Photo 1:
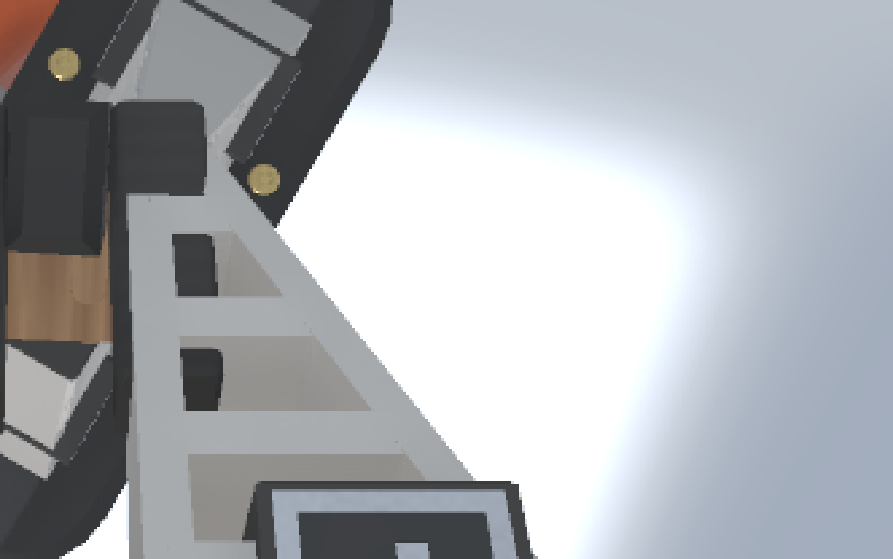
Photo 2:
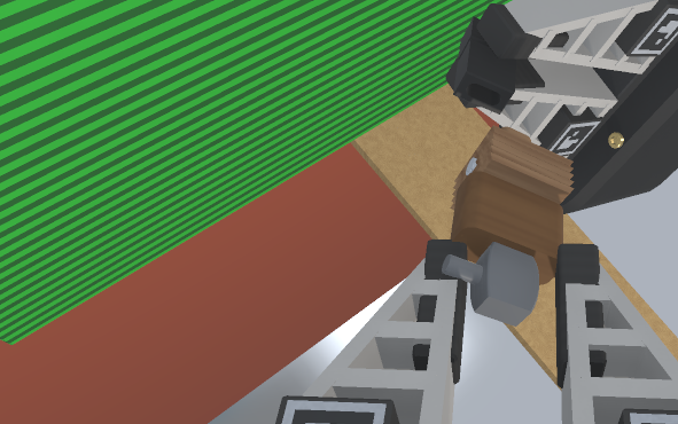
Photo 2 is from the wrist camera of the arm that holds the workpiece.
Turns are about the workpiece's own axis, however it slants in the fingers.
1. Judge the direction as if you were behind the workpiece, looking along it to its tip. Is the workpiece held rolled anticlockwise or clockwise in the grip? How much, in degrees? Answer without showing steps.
Clockwise, 28 degrees
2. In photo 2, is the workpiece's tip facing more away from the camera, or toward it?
Away
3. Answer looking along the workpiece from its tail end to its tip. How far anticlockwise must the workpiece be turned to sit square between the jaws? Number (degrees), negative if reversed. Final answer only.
28
